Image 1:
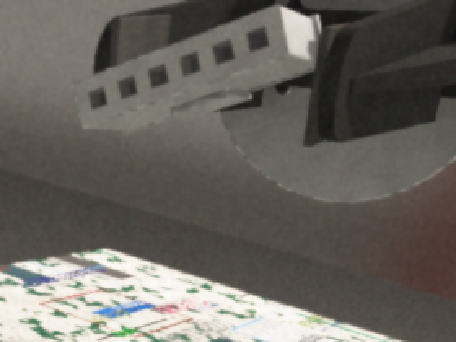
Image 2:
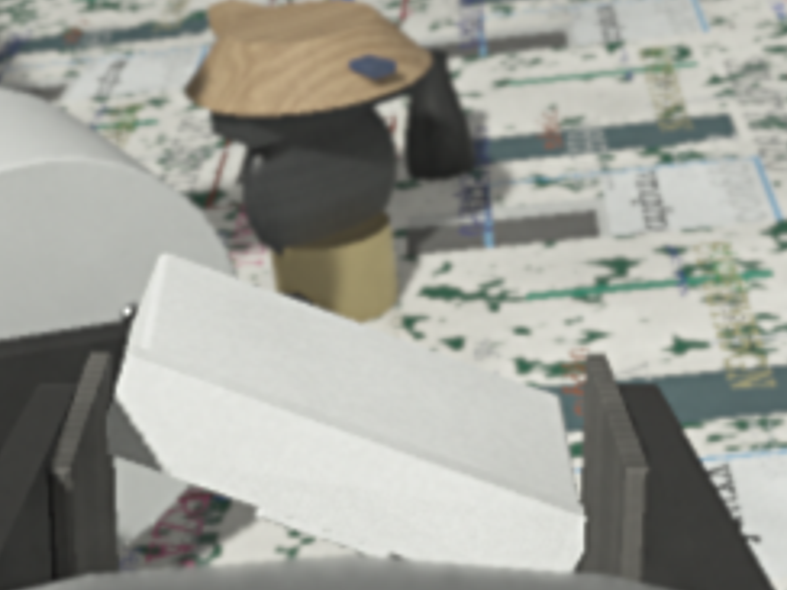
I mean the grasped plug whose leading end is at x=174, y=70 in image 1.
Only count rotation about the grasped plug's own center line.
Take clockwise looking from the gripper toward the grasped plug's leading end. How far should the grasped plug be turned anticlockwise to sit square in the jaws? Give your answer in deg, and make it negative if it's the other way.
21.9
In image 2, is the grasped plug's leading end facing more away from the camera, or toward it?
away
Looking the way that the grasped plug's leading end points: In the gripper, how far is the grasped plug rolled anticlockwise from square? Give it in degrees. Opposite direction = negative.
-21.9
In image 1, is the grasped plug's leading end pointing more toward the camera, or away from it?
toward
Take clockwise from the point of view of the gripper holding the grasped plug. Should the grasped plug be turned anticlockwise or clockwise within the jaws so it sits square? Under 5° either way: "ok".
anticlockwise
